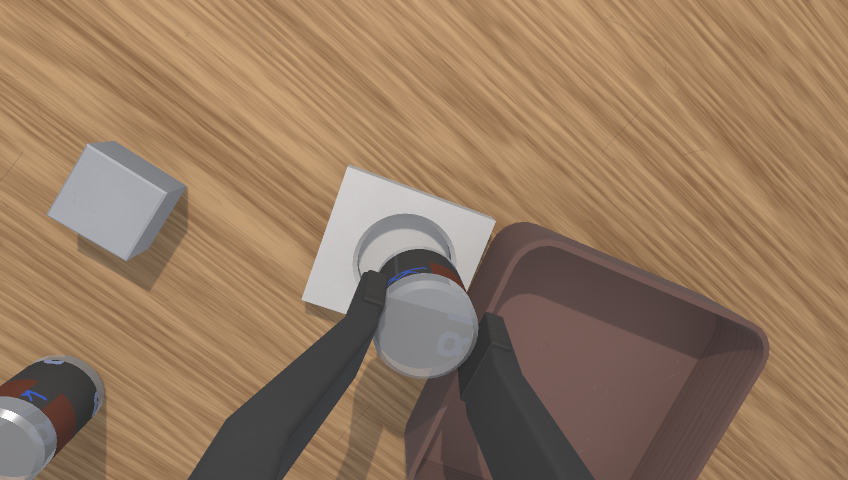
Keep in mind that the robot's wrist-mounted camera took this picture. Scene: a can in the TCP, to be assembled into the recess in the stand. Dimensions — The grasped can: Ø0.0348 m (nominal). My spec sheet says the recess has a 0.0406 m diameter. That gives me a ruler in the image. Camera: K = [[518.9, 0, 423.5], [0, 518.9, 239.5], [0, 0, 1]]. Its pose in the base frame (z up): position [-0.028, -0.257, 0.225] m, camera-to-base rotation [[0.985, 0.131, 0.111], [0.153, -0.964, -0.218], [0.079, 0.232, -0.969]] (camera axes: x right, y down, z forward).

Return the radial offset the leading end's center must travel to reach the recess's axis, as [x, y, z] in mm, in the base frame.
[-5.2, 4.6, 0.0]

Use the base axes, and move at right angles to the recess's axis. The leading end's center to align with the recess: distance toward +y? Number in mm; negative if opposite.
+5

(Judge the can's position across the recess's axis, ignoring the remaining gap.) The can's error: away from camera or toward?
Away from the camera.

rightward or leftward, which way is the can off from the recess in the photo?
rightward

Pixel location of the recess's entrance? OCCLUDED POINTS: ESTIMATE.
(404, 264)

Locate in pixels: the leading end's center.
(417, 285)

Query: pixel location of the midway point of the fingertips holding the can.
(424, 322)

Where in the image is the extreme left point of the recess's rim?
(358, 273)

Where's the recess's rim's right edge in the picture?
(451, 256)

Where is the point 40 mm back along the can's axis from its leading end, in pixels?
(424, 325)

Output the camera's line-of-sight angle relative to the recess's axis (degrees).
16 degrees

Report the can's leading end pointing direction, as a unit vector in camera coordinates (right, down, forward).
[-0.08, -0.25, 0.97]

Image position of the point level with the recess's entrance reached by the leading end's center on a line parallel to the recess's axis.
(415, 276)
